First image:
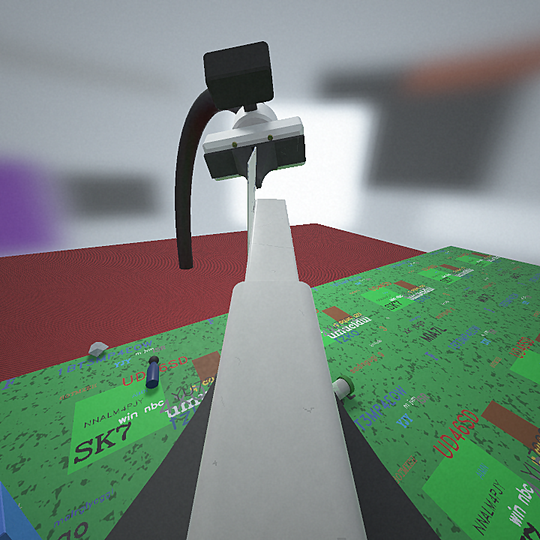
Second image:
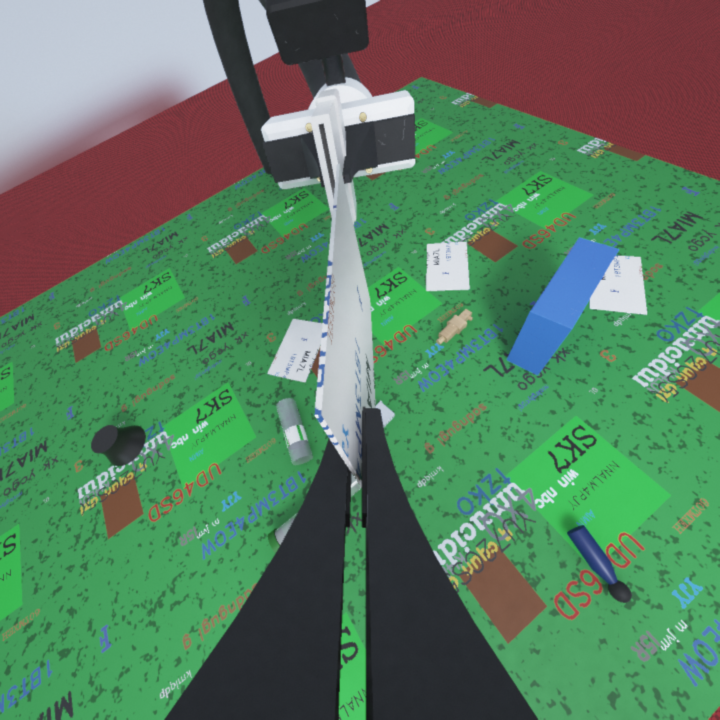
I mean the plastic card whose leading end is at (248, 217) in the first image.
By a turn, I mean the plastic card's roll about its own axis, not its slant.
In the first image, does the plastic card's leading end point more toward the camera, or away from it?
toward
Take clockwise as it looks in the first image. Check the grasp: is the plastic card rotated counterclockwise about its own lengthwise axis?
no
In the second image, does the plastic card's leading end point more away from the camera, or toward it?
away
